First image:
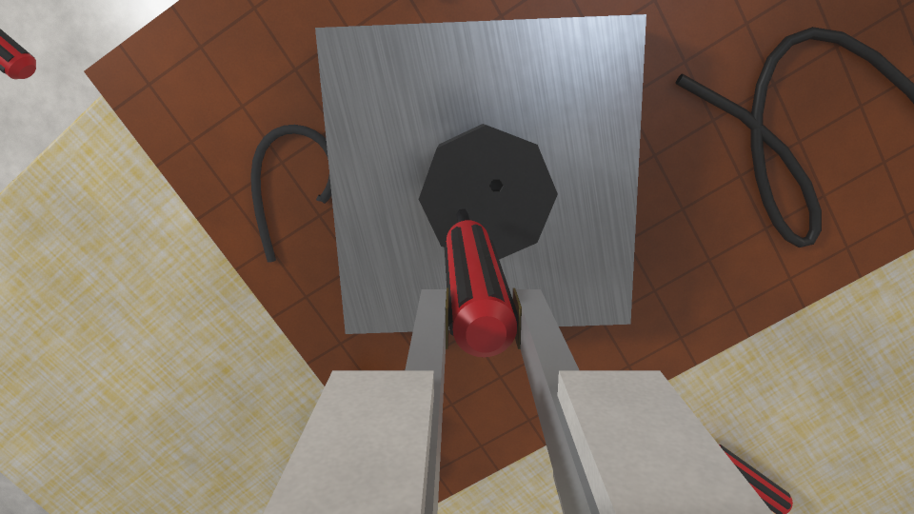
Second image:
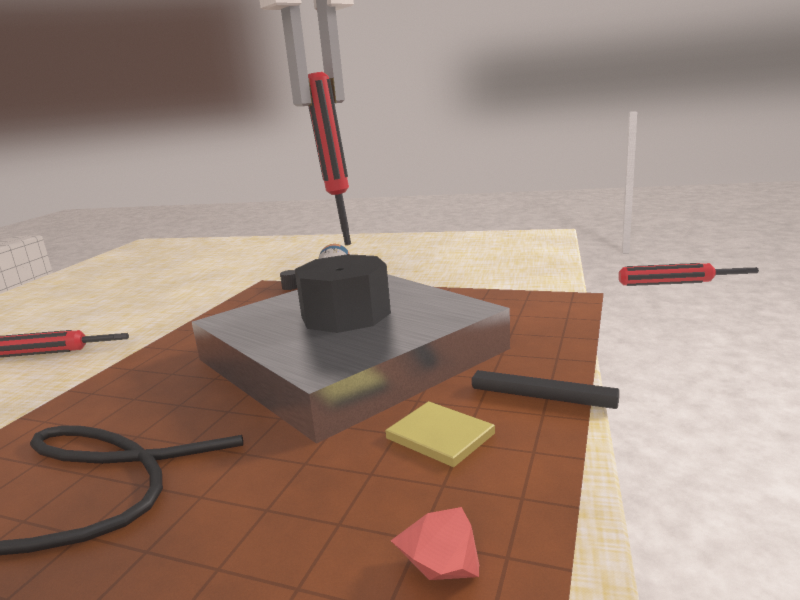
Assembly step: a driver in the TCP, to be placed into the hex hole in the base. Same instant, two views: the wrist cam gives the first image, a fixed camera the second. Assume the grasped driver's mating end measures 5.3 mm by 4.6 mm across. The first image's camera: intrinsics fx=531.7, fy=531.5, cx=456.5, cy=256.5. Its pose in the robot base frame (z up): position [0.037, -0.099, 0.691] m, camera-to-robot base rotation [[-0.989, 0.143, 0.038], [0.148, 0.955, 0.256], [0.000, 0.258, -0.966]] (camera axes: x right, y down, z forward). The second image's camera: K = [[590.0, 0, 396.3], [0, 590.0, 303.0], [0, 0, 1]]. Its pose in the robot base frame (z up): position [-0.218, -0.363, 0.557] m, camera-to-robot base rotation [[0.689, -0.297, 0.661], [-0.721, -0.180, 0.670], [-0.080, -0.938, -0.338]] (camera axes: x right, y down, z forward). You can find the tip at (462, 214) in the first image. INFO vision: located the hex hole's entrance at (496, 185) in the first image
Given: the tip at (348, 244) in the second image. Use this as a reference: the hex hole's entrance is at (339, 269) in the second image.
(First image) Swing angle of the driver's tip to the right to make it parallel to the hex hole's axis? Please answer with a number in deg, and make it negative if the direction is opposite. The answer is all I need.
+2

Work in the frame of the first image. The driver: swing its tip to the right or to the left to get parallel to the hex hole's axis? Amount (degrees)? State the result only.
right, 2°
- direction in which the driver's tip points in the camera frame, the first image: [-0.04, -0.33, 0.94]
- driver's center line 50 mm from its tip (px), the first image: (469, 250)
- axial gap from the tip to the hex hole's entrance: 11.9 mm
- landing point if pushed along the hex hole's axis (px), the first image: (462, 209)

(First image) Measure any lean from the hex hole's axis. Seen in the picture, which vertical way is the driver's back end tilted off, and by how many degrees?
Down, 5°
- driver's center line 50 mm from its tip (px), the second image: (334, 172)

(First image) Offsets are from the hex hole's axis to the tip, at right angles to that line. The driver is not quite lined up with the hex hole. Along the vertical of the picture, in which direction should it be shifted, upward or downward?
Upward

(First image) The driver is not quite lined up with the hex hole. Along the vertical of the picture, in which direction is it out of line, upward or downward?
Downward
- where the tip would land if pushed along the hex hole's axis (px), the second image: (349, 261)
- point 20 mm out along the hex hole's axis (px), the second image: (336, 240)

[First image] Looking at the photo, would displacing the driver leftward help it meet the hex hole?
No

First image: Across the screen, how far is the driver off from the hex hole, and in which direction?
15.7 mm to the left
